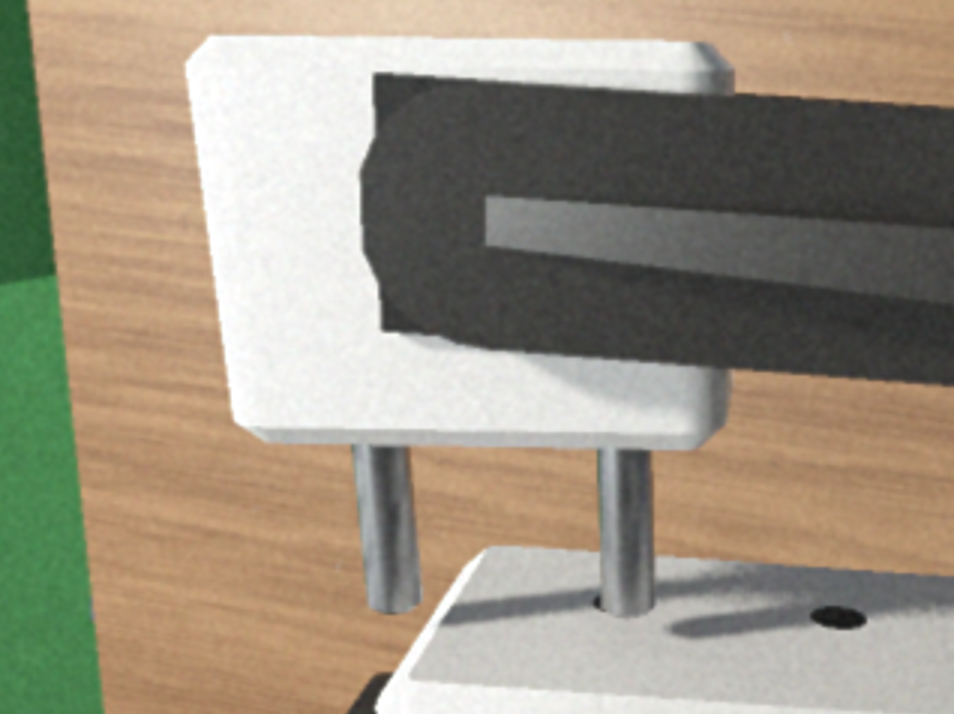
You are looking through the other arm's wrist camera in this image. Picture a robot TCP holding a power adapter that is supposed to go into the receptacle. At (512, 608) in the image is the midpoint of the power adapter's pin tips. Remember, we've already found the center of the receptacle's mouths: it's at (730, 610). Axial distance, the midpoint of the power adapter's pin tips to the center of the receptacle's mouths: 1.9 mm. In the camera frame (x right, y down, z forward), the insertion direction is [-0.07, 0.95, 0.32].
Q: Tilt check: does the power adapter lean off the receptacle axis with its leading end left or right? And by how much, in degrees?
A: Right, 3°
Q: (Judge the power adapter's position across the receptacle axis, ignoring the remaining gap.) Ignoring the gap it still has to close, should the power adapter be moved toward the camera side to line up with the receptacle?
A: No
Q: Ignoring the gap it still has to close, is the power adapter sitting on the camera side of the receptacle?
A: Yes
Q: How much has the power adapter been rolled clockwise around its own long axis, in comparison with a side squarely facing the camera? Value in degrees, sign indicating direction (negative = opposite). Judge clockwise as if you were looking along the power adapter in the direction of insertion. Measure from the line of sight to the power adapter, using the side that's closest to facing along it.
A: 13
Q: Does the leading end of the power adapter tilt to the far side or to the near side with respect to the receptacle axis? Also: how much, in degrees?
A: Far side, 1°
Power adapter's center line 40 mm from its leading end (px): (480, 91)
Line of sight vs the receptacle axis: 66°
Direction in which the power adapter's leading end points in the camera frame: [-0.01, 0.94, 0.33]
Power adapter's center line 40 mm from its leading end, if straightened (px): (514, 92)
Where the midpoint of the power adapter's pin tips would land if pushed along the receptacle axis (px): (512, 629)
